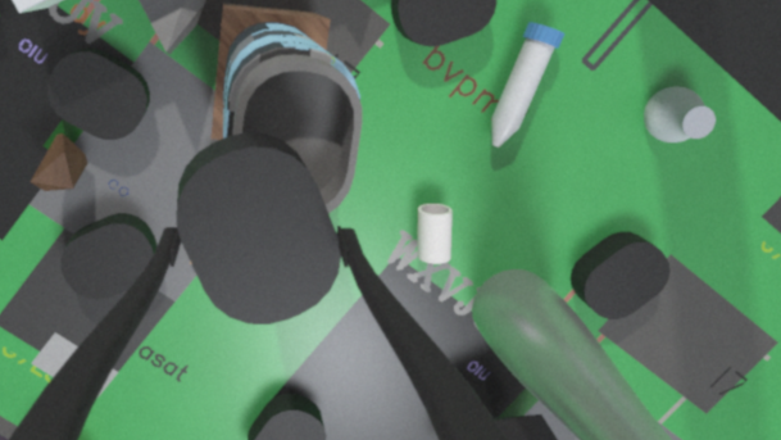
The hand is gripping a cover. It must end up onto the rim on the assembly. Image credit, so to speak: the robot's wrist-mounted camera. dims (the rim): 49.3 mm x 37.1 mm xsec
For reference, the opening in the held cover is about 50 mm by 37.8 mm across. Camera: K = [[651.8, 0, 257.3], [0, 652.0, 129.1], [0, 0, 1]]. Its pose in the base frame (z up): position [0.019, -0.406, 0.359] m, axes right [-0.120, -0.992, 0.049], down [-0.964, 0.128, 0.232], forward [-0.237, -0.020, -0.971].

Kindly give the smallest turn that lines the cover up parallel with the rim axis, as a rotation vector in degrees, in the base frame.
[-3, 1, 0]
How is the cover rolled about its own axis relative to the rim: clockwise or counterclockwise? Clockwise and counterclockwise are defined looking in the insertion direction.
Counterclockwise
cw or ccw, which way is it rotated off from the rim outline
ccw
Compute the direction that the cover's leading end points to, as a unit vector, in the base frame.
[0.01, 0.05, -1.00]
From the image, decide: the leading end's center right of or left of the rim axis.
Left
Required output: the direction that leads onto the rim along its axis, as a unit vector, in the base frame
[0.00, 0.00, -1.00]
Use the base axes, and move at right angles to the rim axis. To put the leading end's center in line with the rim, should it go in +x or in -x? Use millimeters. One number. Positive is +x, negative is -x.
20.3
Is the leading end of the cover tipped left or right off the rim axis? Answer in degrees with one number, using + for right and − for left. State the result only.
-3
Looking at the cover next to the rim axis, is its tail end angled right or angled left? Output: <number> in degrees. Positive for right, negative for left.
3
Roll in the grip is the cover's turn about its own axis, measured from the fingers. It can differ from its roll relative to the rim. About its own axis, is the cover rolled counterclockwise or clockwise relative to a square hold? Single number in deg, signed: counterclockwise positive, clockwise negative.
22
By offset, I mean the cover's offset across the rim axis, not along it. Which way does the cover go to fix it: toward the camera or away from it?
Toward the camera, 18.4 mm.
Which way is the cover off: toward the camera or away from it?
Away from the camera, 18.4 mm.
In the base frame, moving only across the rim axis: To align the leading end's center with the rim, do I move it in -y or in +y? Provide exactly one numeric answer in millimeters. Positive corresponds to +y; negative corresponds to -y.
-15.0
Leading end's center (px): [254, 216]
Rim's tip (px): [296, 144]
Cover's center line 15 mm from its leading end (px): [259, 236]
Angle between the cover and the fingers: 6°
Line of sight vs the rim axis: 16°
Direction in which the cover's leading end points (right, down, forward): [-0.10, -0.23, 0.97]
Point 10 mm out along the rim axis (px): [300, 153]
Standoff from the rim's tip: 1.4 mm
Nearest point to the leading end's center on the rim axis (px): [297, 145]
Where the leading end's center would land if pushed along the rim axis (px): [254, 215]
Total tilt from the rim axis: 3°
